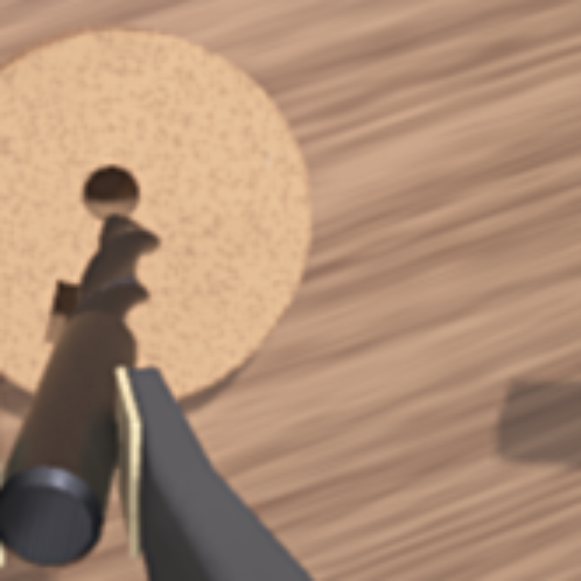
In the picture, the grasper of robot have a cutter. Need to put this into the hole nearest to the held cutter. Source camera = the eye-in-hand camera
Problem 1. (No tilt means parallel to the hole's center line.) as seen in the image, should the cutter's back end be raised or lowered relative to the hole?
it should be raised.
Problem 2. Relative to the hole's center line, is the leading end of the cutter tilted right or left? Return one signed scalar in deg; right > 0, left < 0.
11
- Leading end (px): (131, 233)
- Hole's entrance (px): (111, 193)
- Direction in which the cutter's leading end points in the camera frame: [0.11, -0.32, 0.94]
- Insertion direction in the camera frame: [-0.08, -0.28, 0.96]
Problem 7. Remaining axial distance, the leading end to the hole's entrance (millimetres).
Hard to tell when looking along the axis: roughly 22 to 50 mm. A look from the side would settle it.
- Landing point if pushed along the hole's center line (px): (111, 193)
